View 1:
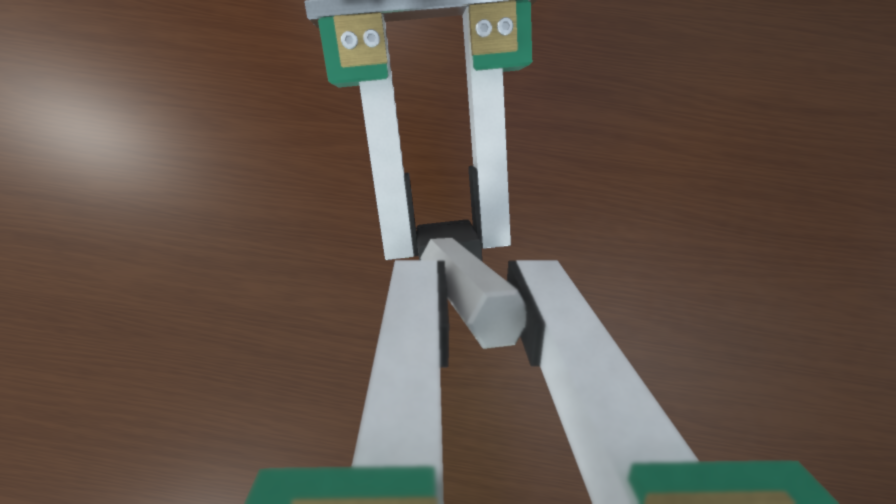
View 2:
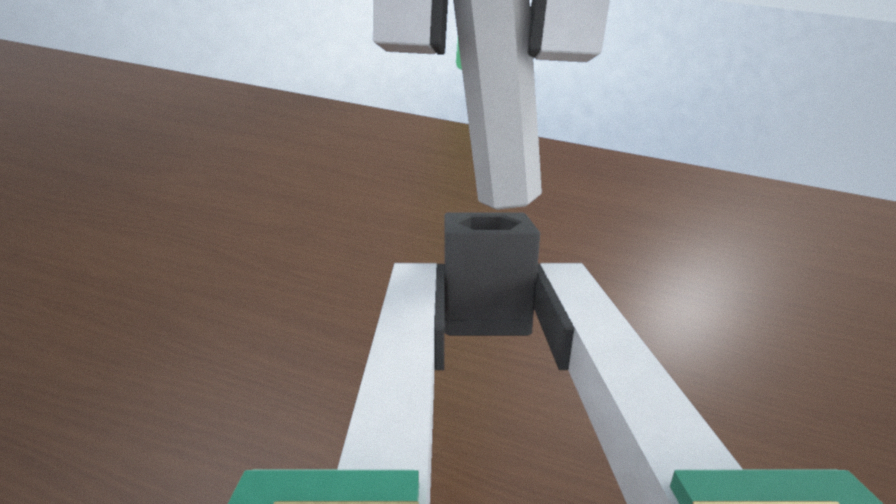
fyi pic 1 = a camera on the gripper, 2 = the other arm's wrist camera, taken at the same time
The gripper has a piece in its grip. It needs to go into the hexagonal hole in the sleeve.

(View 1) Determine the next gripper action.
Swing the piece's tail end 9.6 deg left and 4.0 deg farther from the camera, pivoting on its tip. Turn it 5.7 deg counterclockwise, as seen from its tail end. Move the piece 2.9 mm right and 10.2 mm farther from the camera. Then guide it straight in.

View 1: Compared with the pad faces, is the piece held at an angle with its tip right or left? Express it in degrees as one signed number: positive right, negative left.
-11.8
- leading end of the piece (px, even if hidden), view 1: (441, 256)
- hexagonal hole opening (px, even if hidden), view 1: (451, 269)
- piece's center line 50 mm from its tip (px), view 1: (482, 300)
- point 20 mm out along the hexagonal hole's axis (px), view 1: (457, 290)
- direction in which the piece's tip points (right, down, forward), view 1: [-0.23, -0.23, 0.94]
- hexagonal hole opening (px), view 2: (488, 221)
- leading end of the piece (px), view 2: (509, 200)
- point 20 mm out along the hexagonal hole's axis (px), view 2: (491, 151)
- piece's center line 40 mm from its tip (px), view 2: (494, 30)
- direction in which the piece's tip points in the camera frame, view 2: [0.16, 0.90, 0.42]
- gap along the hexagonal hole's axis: 8.5 mm
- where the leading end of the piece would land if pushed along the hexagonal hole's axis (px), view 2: (508, 230)
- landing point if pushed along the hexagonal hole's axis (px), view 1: (439, 248)

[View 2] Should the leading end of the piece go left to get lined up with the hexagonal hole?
yes

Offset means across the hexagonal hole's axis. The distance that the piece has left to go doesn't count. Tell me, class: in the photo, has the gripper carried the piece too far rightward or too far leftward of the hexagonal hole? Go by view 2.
It has carried it too far rightward.
